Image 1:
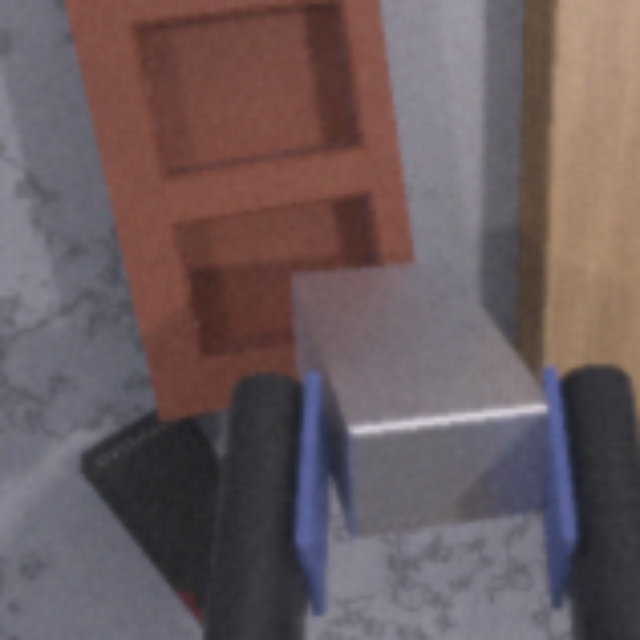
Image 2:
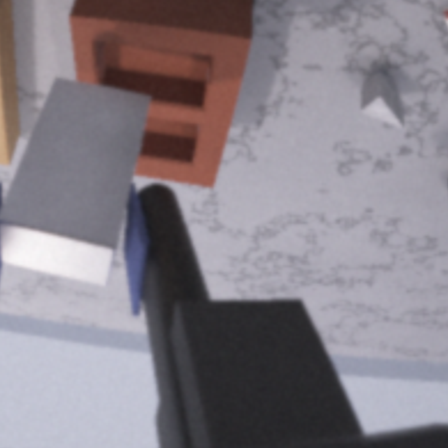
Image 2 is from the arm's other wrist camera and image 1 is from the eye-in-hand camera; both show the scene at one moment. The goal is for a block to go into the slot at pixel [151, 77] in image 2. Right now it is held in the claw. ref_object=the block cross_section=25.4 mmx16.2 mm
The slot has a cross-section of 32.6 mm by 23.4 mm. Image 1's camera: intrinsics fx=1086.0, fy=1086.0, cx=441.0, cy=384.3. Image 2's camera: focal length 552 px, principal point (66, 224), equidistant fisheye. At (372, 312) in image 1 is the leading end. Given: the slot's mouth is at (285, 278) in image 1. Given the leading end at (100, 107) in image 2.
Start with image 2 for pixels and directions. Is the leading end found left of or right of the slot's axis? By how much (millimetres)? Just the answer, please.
12 mm left

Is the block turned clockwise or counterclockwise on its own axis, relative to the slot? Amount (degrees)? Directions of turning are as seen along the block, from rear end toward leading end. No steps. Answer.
6° clockwise

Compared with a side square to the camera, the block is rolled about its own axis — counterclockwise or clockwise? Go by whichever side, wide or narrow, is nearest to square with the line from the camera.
Counterclockwise

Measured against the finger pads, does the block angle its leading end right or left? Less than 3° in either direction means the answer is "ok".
Right

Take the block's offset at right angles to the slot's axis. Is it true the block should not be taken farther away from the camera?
No

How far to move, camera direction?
2 mm away from the camera.

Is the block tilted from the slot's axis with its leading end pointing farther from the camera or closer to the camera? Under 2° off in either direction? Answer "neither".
Farther

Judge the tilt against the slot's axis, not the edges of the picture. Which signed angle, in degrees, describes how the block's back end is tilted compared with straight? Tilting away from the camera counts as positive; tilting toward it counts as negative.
-10°
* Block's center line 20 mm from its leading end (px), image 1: (399, 369)
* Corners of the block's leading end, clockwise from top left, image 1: (294, 275), (445, 262), (444, 347), (299, 362)
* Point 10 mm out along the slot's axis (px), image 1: (292, 292)
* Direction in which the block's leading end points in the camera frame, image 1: [-0.26, -0.47, 0.85]
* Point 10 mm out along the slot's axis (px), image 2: (146, 103)
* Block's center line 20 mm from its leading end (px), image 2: (84, 160)
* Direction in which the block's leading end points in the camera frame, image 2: [0.24, -0.79, 0.56]
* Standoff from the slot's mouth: 17 mm
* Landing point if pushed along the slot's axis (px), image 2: (111, 62)
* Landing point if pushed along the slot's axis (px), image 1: (355, 289)
